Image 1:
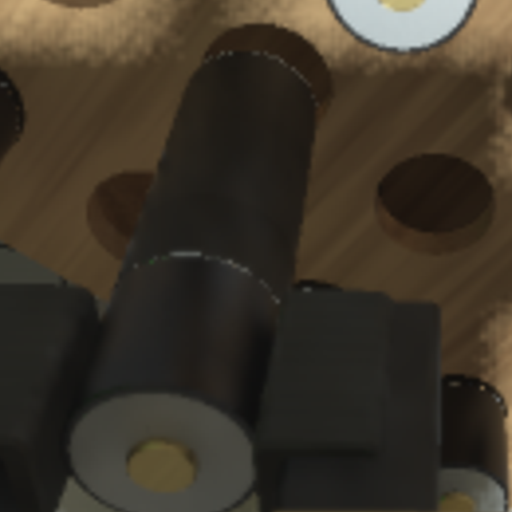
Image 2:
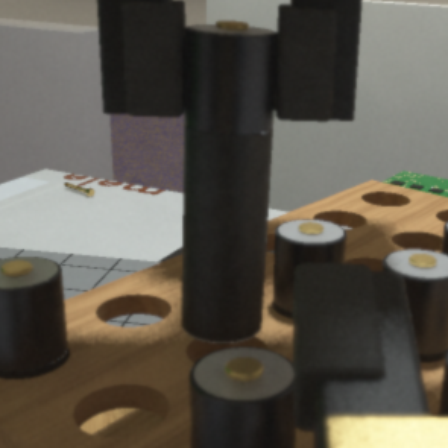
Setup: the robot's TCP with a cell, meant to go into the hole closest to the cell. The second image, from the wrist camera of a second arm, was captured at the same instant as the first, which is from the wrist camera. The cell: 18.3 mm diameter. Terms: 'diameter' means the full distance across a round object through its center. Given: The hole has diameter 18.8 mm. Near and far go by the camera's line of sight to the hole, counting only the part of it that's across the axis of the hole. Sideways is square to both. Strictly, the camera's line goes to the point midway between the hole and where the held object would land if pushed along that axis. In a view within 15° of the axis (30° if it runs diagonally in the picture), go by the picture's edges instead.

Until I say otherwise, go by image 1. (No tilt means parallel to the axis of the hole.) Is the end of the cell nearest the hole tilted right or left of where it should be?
left
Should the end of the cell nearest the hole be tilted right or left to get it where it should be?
right
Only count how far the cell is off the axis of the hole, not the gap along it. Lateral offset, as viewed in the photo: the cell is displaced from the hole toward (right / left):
Left
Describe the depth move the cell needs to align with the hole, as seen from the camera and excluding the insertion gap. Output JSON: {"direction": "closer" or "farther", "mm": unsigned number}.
{"direction": "closer", "mm": 1}
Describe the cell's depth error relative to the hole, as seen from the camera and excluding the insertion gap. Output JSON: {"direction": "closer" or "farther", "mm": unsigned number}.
{"direction": "farther", "mm": 1}
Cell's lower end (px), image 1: (250, 110)
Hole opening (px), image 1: (266, 84)
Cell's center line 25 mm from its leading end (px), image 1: (225, 211)
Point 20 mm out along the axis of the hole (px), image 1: (244, 157)
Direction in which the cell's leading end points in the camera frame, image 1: [-0.04, -0.61, 0.79]
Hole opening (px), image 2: (227, 350)
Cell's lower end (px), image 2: (221, 325)
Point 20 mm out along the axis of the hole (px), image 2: (227, 270)
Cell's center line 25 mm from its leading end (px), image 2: (225, 221)
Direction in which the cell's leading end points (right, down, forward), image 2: [-0.07, 0.93, 0.37]
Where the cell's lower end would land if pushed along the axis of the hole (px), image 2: (221, 351)
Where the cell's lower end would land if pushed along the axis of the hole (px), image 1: (257, 87)
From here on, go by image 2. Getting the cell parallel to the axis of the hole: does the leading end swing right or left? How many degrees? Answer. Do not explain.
2° right
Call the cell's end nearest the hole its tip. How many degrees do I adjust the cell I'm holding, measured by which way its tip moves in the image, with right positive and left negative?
2°
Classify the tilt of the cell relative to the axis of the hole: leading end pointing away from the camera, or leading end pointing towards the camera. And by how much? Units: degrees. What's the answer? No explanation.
0°
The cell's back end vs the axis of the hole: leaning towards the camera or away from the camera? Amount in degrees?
0°
